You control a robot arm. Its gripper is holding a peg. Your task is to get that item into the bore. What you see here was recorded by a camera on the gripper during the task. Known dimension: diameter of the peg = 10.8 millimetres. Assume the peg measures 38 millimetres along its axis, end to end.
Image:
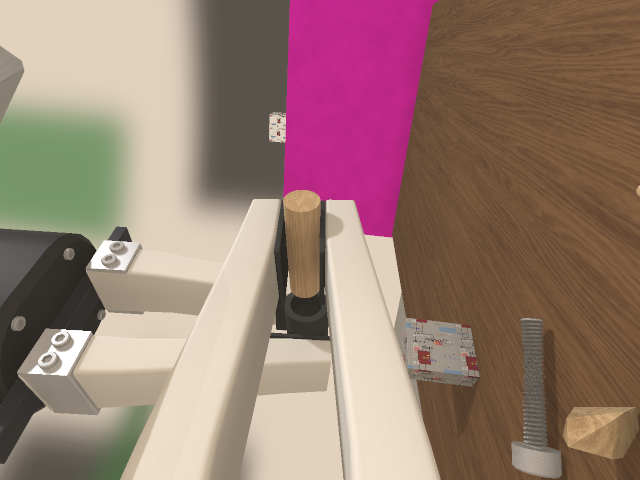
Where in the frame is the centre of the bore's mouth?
(306, 303)

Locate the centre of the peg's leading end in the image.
(305, 286)

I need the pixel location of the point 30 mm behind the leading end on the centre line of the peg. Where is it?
(302, 221)

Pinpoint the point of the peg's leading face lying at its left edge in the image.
(290, 286)

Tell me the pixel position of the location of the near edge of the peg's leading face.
(305, 298)

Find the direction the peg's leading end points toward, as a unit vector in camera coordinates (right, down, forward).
[0.00, 0.74, 0.68]

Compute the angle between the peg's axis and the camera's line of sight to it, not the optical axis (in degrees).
41°

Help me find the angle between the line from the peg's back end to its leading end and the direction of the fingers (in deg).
90°

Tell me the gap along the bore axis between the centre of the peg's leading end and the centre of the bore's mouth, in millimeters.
12.5 mm

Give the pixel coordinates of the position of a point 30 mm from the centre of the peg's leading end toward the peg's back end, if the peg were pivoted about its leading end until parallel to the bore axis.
(302, 221)

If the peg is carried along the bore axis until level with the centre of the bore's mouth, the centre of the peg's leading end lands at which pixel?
(306, 307)

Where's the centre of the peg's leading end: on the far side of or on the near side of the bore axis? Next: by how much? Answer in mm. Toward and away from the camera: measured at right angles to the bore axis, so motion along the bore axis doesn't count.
Near side, 1.9 mm

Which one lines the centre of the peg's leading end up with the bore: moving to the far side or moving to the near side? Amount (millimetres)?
Far side, 1.9 mm

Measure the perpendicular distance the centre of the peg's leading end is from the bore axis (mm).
1.9 mm
